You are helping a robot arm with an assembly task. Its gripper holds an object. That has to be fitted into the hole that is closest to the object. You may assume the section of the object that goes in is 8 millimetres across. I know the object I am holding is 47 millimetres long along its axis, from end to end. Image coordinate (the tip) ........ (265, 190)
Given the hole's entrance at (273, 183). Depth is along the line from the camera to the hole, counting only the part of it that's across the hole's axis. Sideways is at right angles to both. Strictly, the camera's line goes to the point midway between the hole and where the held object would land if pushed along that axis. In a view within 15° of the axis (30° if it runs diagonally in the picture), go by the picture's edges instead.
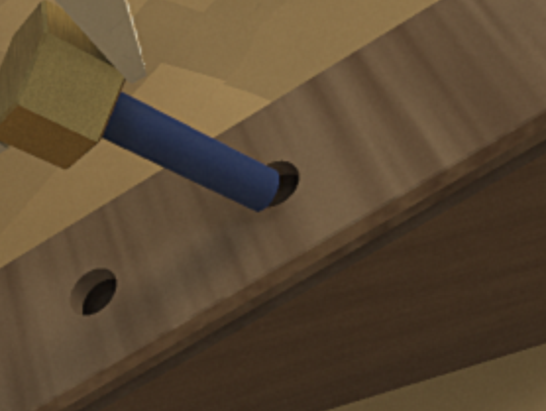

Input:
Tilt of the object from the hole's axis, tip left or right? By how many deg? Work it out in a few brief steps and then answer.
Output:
Tip at (265, 190)
30 mm back along its center line: (112, 115)
If it were straight, that would be at (182, 75)
The difference has a component of 82.2 px left
At about 6.51 px/mm, that's 82.2 / 6.51 = 12.6 mm
Its rear end leans asin(12.6 / 30) = 25° that way, so its tip points right
=> Right, 25 degrees

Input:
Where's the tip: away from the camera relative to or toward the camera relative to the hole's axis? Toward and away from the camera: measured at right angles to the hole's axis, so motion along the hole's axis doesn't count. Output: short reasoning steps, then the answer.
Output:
Tip at (265, 190), hole at (273, 183)
Gap along the axis ≈ 4.5 mm
Pushed straight in, it lands at (275, 205)
Its miss has a component of 18.3 px toward the camera
Scale that way ≈ 4.06 px/mm
Offset = 18.3 / 4.06 = 4.5 mm
=> Toward

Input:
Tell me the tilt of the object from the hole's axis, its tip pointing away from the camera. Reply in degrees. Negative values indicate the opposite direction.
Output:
-15
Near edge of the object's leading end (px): (270, 202)
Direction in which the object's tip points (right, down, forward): [0.78, 0.31, 0.54]
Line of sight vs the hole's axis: 44 degrees
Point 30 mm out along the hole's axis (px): (195, 72)
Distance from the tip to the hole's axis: 4.9 mm
